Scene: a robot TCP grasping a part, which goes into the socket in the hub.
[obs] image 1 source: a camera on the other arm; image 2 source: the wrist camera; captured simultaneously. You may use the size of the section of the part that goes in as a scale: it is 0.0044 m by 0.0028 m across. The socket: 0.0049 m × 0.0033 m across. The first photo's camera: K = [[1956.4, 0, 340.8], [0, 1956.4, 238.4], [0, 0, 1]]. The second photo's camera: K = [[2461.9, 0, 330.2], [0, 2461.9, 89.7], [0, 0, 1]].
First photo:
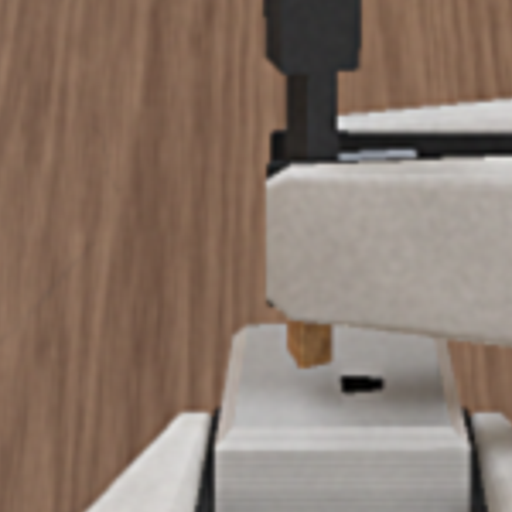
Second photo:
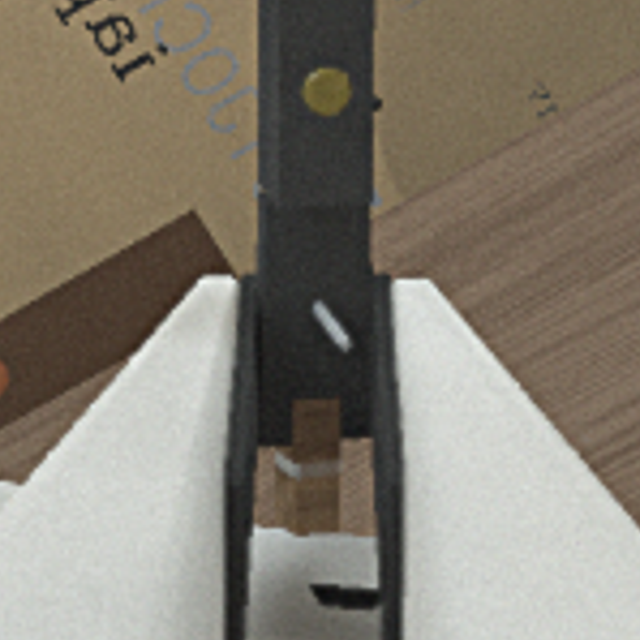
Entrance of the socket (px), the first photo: [362, 384]
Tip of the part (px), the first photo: [310, 357]
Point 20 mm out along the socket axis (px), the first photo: [362, 126]
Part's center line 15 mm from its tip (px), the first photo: [311, 165]
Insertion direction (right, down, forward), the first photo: [0.00, 0.97, 0.23]
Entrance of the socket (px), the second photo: [347, 597]
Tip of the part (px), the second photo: [312, 526]
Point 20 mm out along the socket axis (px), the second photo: [380, 300]
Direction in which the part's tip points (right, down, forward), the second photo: [-0.01, 0.97, 0.25]
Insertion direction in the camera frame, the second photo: [-0.10, 0.96, 0.25]
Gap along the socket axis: 2.9 mm
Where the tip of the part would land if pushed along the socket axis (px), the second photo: [308, 567]
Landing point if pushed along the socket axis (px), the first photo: [310, 394]
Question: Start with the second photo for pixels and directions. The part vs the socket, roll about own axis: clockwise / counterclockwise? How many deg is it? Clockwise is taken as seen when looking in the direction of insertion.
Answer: Counterclockwise, 14°
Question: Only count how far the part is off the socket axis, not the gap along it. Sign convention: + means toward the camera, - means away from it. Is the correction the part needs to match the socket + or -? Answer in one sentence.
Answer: The correction is +.
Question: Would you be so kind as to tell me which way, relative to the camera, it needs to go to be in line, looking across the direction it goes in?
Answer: Toward the camera
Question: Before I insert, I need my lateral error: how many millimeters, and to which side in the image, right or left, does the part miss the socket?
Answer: 2.7 mm, left
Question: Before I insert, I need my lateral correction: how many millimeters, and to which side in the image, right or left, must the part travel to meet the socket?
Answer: 2.7 mm, right
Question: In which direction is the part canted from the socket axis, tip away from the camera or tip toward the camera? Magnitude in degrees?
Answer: Away, 1°
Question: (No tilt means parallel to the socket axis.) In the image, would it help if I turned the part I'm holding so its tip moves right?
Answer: No
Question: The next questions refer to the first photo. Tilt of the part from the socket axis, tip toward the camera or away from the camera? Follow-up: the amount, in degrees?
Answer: Away, 5°
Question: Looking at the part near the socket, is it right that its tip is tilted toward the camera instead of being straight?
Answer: No
